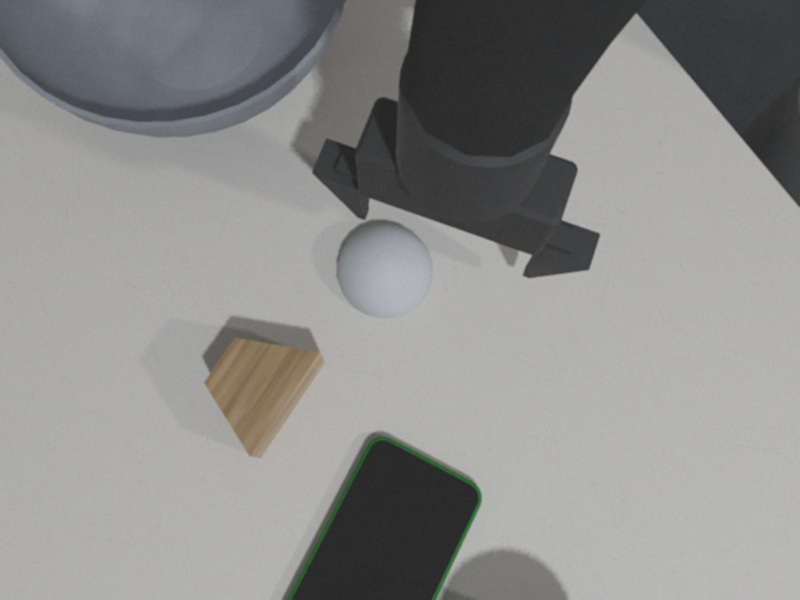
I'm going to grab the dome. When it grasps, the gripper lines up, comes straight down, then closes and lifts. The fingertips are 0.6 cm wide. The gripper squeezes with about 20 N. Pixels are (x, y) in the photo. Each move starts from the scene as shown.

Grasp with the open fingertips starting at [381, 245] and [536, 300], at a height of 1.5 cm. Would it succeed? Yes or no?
No

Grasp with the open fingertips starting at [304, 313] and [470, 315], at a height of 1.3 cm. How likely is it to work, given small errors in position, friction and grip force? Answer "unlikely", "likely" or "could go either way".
unlikely

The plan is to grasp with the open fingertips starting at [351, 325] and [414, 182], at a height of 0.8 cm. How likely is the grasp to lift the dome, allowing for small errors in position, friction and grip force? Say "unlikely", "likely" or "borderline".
likely
